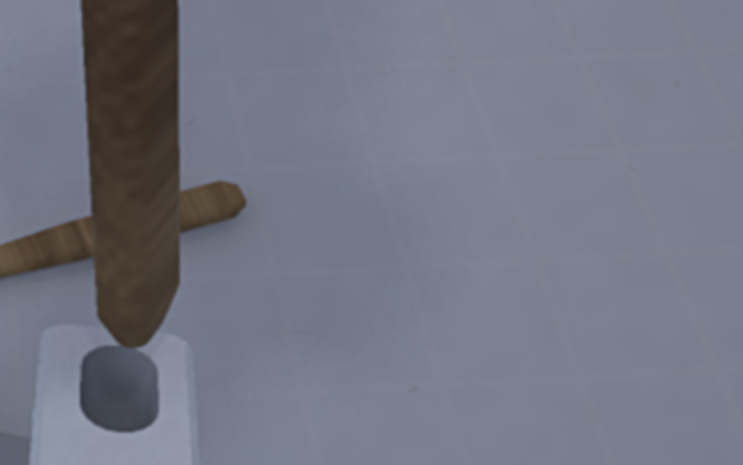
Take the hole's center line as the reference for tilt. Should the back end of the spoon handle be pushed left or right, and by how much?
Right, 8°
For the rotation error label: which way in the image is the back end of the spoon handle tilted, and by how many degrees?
Left, 8°
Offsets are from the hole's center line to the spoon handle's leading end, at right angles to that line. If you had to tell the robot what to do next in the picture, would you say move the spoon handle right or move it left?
I'd say move it left.
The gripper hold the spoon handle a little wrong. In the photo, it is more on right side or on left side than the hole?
Right side
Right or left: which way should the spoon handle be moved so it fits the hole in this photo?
left
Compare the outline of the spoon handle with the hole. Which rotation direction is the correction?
Counterclockwise
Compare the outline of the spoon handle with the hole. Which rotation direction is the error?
Clockwise
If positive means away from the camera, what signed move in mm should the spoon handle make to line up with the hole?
-3.2 mm
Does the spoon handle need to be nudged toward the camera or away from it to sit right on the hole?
Toward it
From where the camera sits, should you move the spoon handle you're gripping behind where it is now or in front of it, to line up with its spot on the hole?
In front
